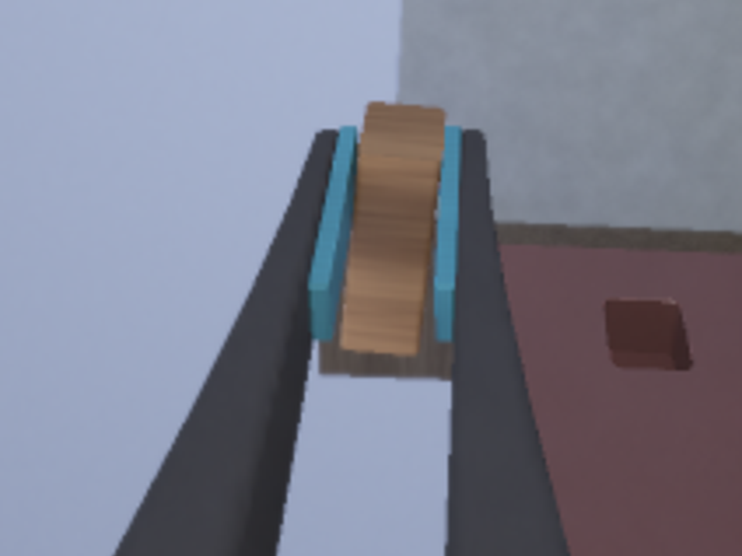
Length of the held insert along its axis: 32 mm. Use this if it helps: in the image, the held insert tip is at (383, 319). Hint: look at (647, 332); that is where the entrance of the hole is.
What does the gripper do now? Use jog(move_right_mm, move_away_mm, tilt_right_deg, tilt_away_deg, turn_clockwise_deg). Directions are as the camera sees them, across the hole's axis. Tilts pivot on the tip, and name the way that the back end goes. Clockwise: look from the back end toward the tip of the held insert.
jog(37.7, 5.4, -3, -1, 0)
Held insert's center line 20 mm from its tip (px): (395, 202)
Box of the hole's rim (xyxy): [603, 297, 694, 369]
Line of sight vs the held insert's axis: 44 deg
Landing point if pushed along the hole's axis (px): (382, 331)
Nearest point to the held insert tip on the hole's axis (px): (648, 320)
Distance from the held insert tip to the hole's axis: 38.1 mm
